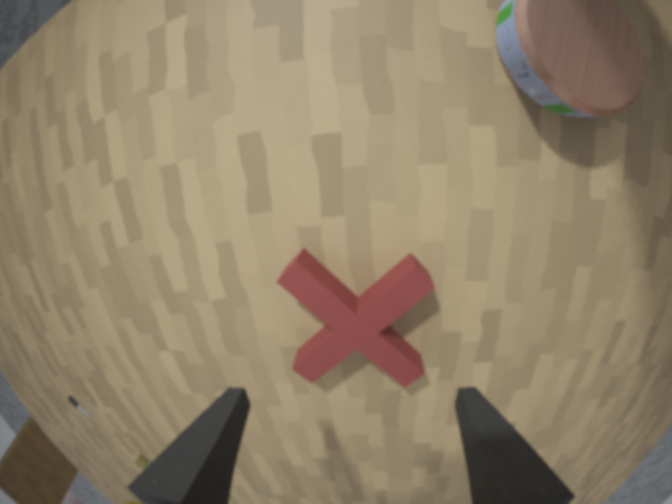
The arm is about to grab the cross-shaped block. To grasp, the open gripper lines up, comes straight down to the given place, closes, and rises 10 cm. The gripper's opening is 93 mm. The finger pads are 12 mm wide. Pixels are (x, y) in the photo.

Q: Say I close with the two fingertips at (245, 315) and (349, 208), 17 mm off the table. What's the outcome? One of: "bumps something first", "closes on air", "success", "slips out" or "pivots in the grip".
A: success
